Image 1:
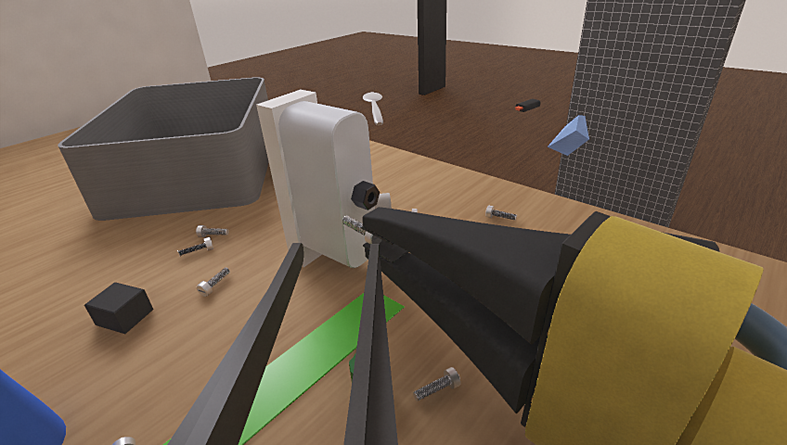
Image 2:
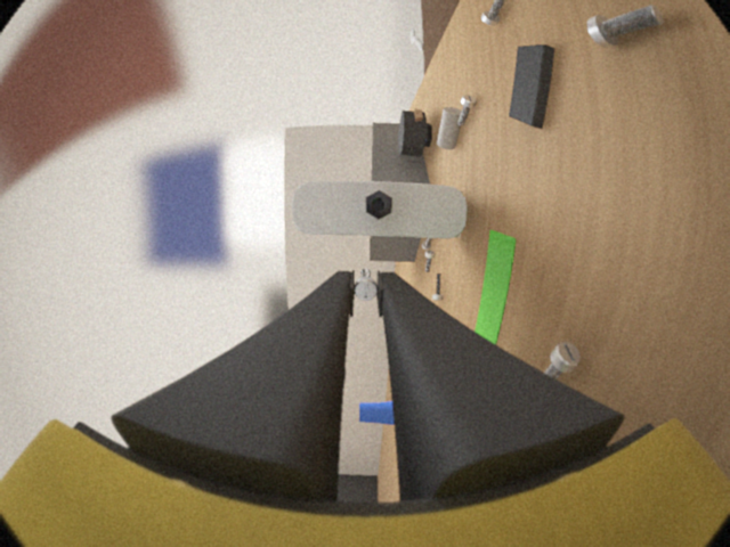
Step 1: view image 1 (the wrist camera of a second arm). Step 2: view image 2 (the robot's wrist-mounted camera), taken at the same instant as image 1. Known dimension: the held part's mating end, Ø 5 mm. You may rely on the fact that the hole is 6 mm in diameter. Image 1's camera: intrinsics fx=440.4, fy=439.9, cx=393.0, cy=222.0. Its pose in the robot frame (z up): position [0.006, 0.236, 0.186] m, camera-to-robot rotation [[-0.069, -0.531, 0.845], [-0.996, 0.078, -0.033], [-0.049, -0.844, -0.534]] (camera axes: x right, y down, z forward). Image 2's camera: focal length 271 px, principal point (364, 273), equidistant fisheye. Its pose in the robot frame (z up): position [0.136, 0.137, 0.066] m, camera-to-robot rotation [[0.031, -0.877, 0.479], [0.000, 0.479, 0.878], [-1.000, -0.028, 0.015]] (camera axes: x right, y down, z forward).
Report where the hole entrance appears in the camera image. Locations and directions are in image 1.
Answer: (372, 197)
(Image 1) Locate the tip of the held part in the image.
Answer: (345, 219)
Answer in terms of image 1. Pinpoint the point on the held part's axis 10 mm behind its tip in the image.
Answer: (358, 227)
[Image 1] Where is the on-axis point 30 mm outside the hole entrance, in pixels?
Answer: (414, 212)
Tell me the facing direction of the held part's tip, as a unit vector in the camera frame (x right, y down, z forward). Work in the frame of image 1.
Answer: [-0.73, -0.36, 0.58]
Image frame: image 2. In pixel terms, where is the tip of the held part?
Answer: (365, 272)
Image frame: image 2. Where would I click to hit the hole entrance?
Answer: (378, 204)
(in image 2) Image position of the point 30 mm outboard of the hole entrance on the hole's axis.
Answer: (381, 202)
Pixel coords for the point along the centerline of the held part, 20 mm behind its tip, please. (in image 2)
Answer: (365, 287)
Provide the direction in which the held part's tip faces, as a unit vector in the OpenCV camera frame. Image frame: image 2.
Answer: [-0.01, -0.32, 0.95]
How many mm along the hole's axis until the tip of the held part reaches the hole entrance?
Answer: 10.4 mm
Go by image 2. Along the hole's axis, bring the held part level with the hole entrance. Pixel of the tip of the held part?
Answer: (365, 268)
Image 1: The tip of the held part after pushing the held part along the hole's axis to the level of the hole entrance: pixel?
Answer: (330, 214)
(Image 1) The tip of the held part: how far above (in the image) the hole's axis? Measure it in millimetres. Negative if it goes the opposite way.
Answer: -16.3
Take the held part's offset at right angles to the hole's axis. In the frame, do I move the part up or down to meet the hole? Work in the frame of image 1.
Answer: up
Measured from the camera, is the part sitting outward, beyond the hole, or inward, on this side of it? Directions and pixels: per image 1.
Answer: Inward
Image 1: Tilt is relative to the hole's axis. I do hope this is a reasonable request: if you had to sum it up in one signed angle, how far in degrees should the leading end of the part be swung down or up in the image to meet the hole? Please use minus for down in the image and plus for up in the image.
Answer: -5°
